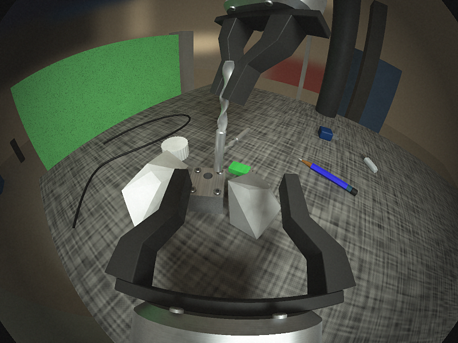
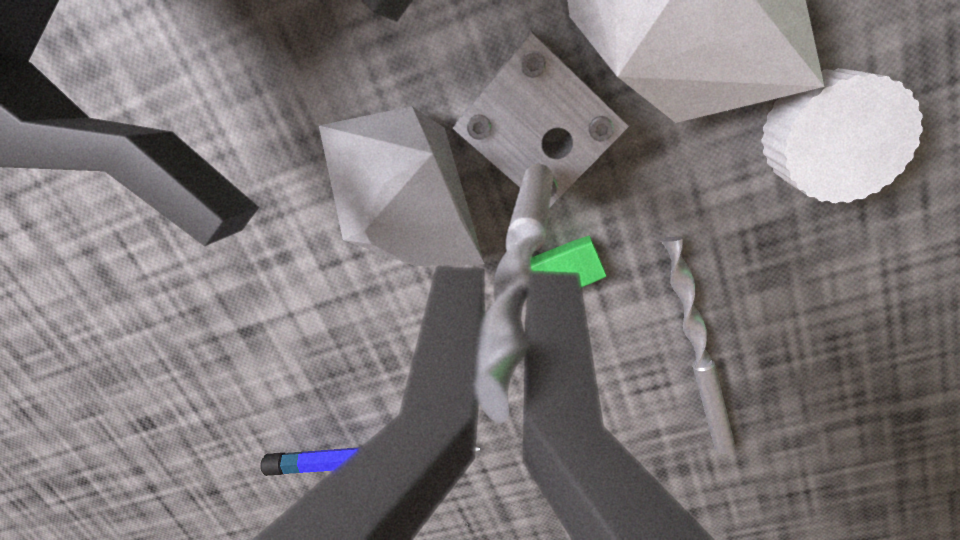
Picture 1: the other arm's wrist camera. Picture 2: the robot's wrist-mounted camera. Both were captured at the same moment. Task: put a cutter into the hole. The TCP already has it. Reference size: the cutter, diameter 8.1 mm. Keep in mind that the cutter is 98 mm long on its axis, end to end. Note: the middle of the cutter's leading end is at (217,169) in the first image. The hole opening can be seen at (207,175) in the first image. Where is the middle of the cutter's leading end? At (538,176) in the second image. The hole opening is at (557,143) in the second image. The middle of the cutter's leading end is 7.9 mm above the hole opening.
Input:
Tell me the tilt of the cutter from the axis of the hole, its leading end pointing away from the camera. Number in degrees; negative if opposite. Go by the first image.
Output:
3

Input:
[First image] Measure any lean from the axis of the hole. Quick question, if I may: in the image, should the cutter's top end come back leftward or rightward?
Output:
It should come back 4° leftward.
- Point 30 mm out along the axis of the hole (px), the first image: (206,151)
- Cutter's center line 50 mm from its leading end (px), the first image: (222,123)
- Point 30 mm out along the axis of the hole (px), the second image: (562,170)
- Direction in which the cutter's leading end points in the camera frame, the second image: [0.15, -0.44, 0.89]
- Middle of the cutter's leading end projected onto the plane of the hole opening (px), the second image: (538,169)
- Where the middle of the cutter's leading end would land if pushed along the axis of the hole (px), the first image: (217,175)
